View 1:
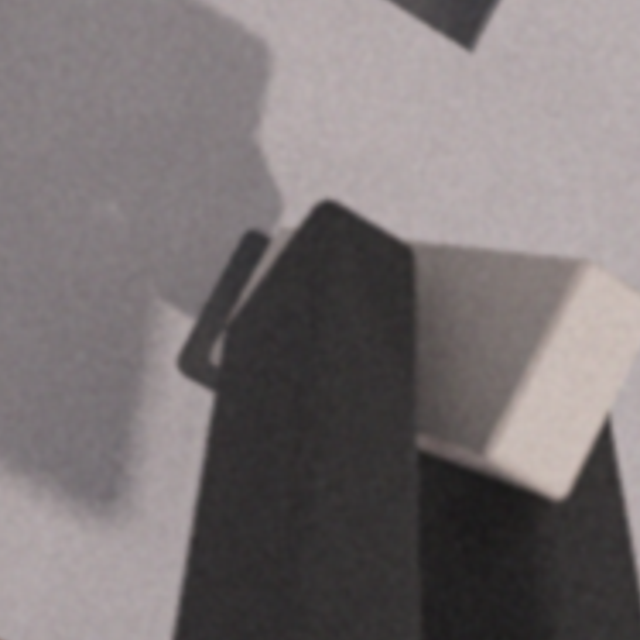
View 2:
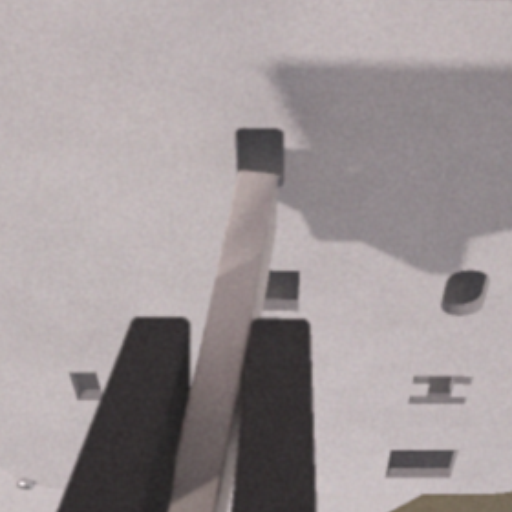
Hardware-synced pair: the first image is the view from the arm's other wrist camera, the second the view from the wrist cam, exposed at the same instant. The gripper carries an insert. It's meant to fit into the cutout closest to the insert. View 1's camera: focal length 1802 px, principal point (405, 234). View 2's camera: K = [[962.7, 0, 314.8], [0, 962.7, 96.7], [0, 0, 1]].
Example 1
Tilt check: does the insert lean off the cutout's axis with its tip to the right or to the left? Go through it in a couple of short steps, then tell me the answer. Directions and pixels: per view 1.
Tip at (272, 307)
50 mm back along its center line: (532, 368)
If it were straight, that would be at (467, 313)
The difference has a component of 66.8 px to the right
At about 14.85 px/mm, that's 66.8 / 14.85 = 4.5 mm
Its tail end leans asin(4.5 / 50) = 5° that way, so its tip points to the left
=> Left
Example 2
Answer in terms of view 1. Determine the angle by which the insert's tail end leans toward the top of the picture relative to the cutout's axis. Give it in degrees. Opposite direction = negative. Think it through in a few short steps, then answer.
Tip at (272, 307)
50 mm back along its center line: (532, 368)
If it were straight, that would be at (467, 313)
The difference has a component of 55.8 px toward the bottom of the picture
At about 16.02 px/mm, that's 55.8 / 16.02 = 3.5 mm
Its tail end leans asin(3.5 / 50) = 4° that way, so its tip points toward the top of the picture
=> -4
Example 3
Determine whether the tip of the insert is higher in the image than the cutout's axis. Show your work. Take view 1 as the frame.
Tip at (272, 307), cutout at (247, 315)
Gap along the axis ≈ 7.5 mm
Pushed straight in, it lands at (252, 306)
Its miss has a component of 8.9 px toward the top of the picture
Scale that way ≈ 10.86 px/mm
Offset = 8.9 / 10.86 = 0.8 mm
=> Yes
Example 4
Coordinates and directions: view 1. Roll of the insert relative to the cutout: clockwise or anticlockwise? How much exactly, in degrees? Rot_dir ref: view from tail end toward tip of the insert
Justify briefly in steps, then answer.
Across its tip, its midline runs from (235, 375) to (308, 240)
Matched to the cutout, that would run from (235, 375) to (308, 240)
So it's rolled about 0°
=> 0°
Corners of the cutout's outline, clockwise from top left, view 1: (250, 221), (323, 264), (245, 410), (169, 368)
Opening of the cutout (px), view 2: (260, 158)
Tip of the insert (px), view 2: (258, 198)
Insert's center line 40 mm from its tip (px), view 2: (213, 431)
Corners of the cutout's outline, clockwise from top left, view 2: (234, 127), (284, 128), (284, 188), (237, 187)
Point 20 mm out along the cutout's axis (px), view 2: (255, 259)
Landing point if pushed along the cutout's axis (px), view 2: (260, 162)
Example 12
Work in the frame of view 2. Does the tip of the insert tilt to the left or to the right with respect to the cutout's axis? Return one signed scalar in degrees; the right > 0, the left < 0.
6
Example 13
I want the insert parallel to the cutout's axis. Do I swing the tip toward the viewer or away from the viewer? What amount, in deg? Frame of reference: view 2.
Toward, 1°
